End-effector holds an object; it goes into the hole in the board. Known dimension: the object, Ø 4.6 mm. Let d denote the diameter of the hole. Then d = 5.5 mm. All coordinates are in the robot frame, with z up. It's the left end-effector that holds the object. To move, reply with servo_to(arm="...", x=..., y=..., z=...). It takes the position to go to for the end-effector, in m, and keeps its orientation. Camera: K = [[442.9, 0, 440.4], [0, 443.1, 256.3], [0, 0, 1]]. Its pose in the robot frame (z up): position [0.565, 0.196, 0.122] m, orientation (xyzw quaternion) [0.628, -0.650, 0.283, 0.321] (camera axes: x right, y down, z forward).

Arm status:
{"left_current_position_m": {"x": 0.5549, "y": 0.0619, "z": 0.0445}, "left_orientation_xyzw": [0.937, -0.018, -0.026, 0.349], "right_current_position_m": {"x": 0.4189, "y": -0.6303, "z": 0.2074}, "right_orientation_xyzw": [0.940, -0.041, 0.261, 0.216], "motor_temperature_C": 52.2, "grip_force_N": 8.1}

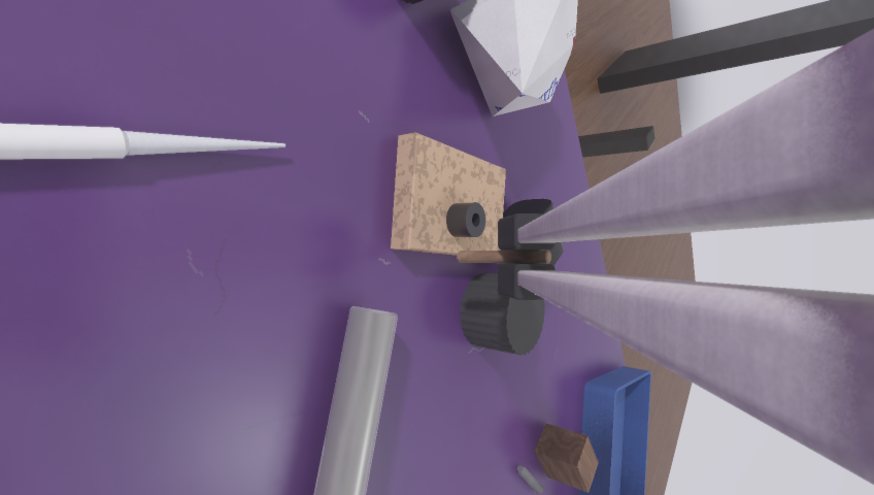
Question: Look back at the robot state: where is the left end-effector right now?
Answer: {"x": 0.5549, "y": 0.0619, "z": 0.0445}

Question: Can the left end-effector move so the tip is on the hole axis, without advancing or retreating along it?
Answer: servo_to(arm="left", x=0.5688, y=0.0482, z=0.0445)
